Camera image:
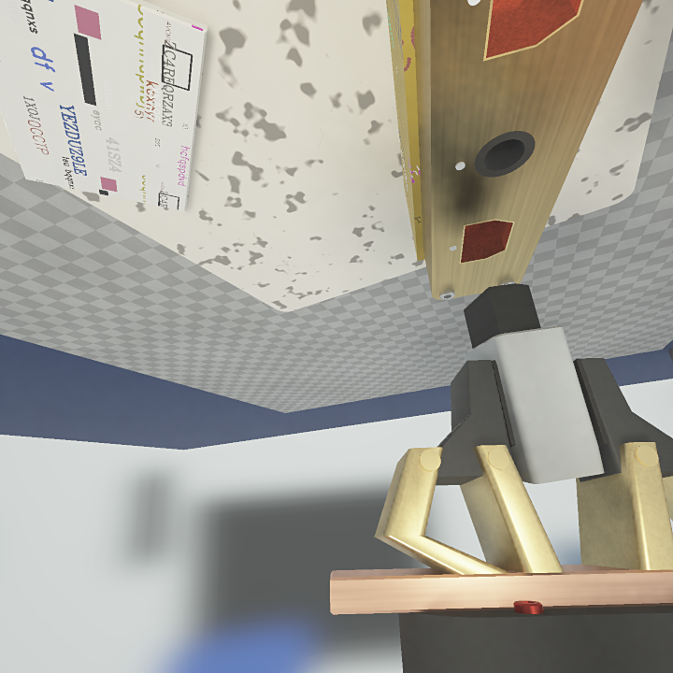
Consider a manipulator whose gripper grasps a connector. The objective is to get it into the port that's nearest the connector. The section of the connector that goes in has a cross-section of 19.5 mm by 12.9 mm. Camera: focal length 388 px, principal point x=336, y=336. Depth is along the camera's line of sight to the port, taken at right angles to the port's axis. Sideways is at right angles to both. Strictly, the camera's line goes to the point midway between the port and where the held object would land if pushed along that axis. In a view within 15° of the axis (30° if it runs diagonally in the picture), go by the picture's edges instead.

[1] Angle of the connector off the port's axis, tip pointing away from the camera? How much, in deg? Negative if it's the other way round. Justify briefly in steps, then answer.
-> Tip at x=495, y=296
30 mm back along its center line: x=522, y=398
If it were straight, that would be at x=521, y=396
The difference has a component of 3.0 px farther from the camera
At about 0.65 px/mm, that's 3.0 / 0.65 = 4.6 mm
Its back end leans asin(4.6 / 30) = 9° that way, so its tip points closer to the camera
Answer: -9

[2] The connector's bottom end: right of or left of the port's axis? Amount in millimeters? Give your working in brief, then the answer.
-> Tip at x=495, y=296, port at x=485, y=241
Gap along the axis ≈ 16.4 mm
Pushed straight in, it lands at x=483, y=249
Its miss has a component of 3.6 px left
Scale that way ≈ 3.58 px/mm
Offset = 3.6 / 3.58 = 1.0 mm
Answer: Left, 1.0 mm

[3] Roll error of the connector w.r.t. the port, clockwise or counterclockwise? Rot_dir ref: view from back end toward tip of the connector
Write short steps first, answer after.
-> Across its tip, its midline runs from x=474, y=299 to x=516, y=293
Matched to the port, that would run from x=473, y=300 to x=518, y=291
So it's rolled about 14° clockwise
Answer: Clockwise

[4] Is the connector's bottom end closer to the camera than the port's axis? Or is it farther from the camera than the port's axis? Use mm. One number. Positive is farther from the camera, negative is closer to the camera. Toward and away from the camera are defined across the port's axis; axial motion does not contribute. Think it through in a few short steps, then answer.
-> Tip at x=495, y=296, port at x=485, y=241
Gap along the axis ≈ 16.4 mm
Pushed straight in, it lands at x=483, y=249
Its miss has a component of 6.6 px farther from the camera
Scale that way ≈ 1.7 px/mm
Offset = 6.6 / 1.7 = 3.9 mm
Answer: 3.9

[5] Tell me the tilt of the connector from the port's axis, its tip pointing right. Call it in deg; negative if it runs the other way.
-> 0

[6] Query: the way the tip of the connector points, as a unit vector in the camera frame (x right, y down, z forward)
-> [-0.15, -0.96, 0.24]
